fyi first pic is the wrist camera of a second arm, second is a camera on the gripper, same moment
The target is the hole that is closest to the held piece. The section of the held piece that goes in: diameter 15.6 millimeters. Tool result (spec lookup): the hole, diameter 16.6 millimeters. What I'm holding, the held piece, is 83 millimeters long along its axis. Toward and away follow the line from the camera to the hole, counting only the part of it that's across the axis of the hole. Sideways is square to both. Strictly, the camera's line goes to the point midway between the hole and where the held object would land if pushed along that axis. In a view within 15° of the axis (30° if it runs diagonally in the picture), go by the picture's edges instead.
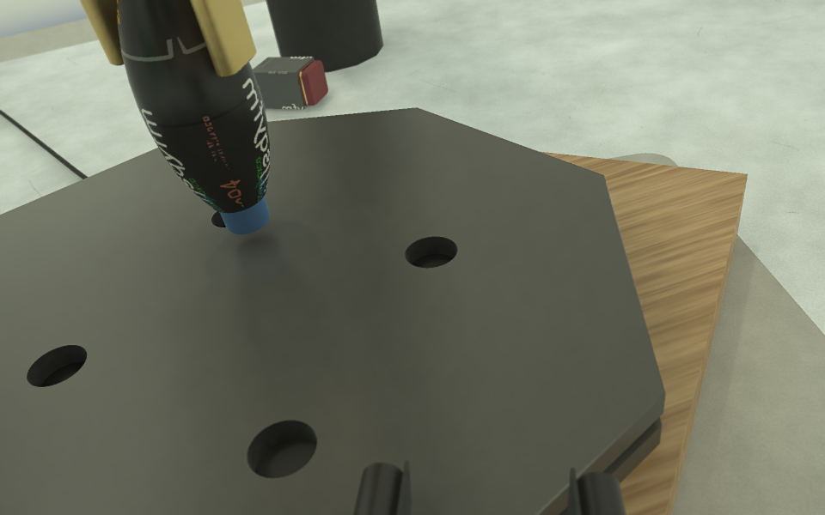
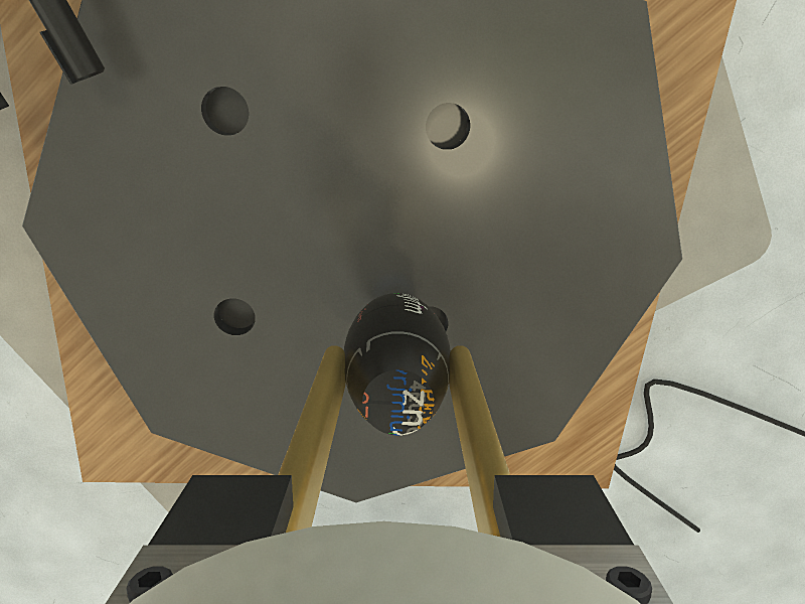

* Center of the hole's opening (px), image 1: (234, 214)
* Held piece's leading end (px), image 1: (248, 220)
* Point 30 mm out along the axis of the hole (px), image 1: (208, 140)
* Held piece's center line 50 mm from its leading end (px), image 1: (197, 90)
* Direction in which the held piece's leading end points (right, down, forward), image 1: [0.14, 0.72, 0.68]
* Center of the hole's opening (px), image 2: (428, 324)
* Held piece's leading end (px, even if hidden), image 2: (396, 311)
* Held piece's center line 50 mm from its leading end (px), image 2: (397, 357)
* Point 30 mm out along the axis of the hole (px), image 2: (437, 358)
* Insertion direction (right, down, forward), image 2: [-0.06, -0.38, 0.92]
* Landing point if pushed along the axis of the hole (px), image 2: (395, 306)
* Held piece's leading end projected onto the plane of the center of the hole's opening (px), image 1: (252, 232)

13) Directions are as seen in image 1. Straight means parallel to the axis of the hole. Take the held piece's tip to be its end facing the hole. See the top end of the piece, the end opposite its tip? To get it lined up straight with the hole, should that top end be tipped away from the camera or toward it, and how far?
Away from the camera, 6 degrees.

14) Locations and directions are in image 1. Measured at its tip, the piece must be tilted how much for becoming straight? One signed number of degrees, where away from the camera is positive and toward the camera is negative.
-6°

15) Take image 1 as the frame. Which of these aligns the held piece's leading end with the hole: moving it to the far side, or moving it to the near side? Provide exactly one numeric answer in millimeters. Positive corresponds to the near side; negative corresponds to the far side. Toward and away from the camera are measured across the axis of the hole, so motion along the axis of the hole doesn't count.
-16.0

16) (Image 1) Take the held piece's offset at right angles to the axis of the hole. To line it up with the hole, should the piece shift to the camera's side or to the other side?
the other side

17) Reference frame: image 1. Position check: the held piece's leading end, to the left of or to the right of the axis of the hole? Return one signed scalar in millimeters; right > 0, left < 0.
4.1

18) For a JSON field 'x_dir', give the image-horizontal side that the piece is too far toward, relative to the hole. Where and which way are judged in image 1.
right

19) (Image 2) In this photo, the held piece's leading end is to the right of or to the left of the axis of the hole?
Left

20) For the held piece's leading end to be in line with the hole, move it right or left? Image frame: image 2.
Right
